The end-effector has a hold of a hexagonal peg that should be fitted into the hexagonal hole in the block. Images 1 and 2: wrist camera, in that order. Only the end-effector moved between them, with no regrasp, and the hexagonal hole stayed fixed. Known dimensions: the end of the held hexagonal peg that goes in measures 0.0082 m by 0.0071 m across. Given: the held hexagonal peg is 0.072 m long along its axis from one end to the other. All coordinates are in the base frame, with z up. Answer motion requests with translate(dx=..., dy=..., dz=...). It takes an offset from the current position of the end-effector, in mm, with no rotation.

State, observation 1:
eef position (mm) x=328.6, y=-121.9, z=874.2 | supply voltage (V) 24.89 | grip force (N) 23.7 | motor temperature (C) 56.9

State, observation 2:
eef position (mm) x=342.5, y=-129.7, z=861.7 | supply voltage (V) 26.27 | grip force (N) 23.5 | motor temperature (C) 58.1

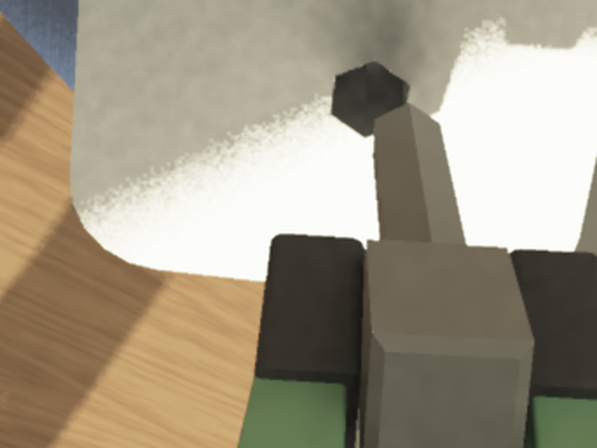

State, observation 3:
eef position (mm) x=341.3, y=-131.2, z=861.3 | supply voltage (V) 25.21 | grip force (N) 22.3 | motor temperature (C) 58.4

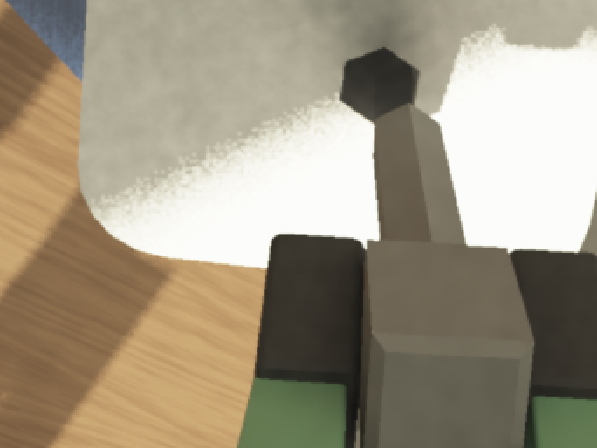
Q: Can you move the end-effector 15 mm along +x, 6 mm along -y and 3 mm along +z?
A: translate(dx=15.0, dy=-6.0, dz=3.0)
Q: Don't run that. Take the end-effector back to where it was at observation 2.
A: translate(dx=1.2, dy=1.5, dz=0.4)
